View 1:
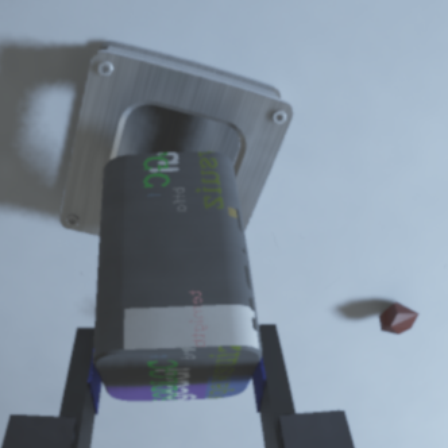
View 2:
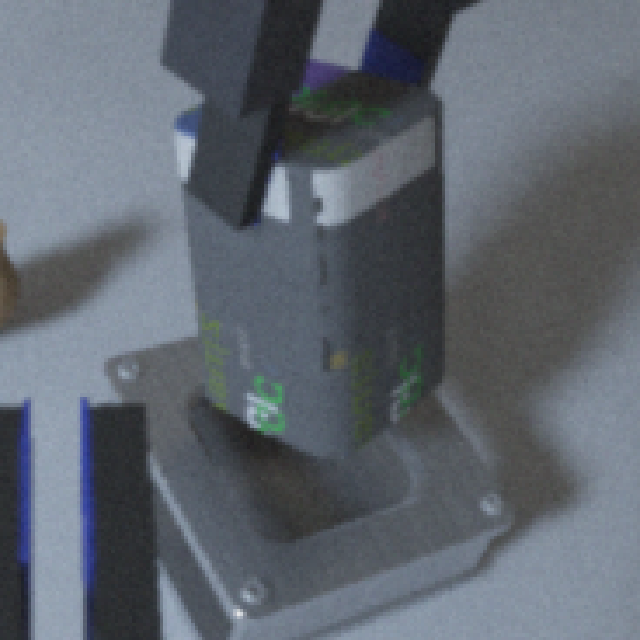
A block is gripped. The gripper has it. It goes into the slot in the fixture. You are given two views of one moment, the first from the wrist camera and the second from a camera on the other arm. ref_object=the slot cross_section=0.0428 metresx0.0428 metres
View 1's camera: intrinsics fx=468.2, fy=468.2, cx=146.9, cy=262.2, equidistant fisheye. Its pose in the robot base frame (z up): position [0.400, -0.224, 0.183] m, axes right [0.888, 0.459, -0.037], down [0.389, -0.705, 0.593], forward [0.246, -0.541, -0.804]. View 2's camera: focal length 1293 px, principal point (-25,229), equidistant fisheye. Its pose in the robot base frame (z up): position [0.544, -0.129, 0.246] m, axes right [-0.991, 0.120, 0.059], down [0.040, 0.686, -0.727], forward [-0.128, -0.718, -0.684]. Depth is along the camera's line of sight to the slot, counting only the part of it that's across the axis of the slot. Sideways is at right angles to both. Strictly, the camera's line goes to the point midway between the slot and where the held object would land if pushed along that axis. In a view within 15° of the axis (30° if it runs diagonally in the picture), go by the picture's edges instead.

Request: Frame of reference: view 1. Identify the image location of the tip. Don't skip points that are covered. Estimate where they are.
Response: (169,195)
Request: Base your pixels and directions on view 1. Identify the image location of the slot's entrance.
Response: (173,168)
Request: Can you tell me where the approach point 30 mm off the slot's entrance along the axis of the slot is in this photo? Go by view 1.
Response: (174,209)
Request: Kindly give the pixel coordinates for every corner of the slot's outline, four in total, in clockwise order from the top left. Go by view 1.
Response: (130,100), (247,132), (210,229), (104,204)
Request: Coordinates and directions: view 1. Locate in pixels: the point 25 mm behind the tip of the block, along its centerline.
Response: (172,256)
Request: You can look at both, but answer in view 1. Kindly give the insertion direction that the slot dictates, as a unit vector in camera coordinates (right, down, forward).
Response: [0.04, -0.59, 0.80]
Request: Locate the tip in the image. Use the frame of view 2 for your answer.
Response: (324,384)
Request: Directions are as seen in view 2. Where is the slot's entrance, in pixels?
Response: (307,442)
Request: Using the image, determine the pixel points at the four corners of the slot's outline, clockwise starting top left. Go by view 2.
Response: (181,395), (339,351), (432,488), (269,545)
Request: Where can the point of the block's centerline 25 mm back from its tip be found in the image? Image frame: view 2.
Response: (320,285)
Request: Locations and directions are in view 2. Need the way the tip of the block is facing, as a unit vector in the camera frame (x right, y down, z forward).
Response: [0.18, 0.87, 0.46]
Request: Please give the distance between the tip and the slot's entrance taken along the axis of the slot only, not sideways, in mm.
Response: 17
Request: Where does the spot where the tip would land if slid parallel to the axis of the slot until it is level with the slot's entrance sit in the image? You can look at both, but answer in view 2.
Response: (305,432)
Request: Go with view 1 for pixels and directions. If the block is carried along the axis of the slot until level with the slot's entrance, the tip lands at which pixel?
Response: (169,174)
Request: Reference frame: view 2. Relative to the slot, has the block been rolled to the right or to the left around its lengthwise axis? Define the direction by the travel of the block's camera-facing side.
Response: right
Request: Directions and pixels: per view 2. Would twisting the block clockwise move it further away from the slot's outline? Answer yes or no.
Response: No
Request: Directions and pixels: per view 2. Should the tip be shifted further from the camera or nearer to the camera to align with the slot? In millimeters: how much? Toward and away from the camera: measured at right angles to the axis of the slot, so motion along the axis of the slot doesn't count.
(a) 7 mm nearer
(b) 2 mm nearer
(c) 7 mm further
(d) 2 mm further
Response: b
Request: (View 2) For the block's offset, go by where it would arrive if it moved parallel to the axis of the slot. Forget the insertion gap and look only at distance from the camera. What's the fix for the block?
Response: Move it toward the camera.
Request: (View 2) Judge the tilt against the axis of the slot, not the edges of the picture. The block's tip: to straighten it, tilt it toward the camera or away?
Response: Away, by 8°.
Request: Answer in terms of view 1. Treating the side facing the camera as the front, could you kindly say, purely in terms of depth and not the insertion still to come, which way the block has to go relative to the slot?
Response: Toward the front
